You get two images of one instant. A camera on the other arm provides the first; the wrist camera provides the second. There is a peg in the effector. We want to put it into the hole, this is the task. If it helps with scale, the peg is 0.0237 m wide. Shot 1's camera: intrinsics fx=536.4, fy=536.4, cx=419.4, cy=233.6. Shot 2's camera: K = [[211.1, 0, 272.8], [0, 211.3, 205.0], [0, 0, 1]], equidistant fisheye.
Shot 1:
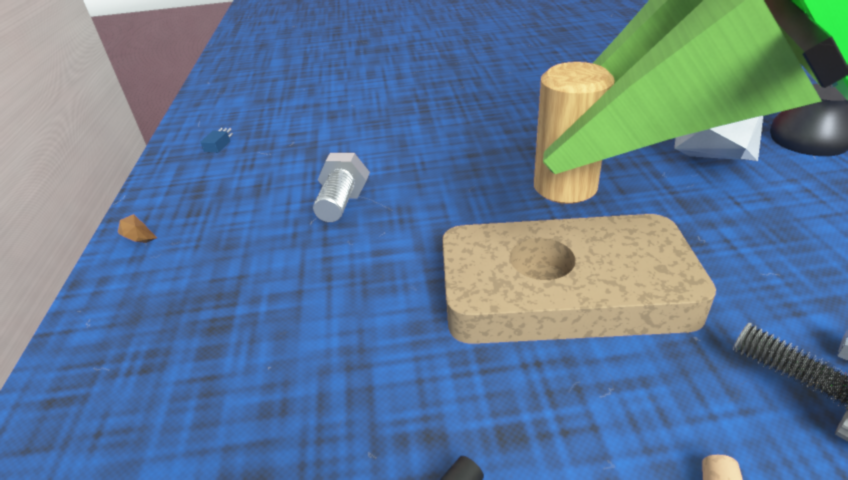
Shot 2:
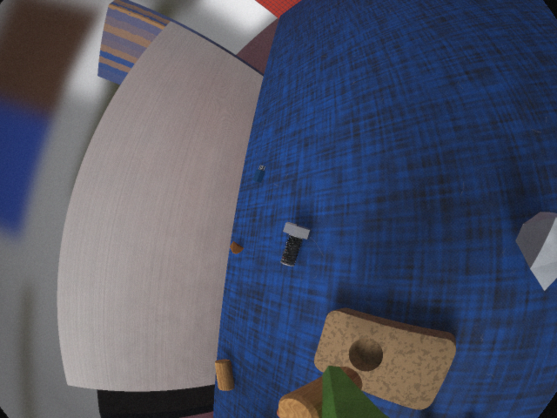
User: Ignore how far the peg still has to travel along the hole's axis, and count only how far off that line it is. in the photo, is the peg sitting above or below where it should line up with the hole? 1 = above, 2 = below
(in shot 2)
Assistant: 2
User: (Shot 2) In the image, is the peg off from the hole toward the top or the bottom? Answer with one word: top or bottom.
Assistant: bottom
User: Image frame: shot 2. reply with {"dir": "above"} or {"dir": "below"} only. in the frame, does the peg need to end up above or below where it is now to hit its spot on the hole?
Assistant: {"dir": "above"}
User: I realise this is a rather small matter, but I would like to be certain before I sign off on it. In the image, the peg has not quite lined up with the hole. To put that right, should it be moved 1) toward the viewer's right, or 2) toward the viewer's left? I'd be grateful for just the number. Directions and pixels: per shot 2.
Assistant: 2
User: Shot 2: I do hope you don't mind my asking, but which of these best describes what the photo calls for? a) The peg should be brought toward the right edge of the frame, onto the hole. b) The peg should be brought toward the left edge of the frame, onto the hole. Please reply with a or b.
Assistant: b
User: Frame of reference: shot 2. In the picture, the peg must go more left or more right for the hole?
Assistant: More left
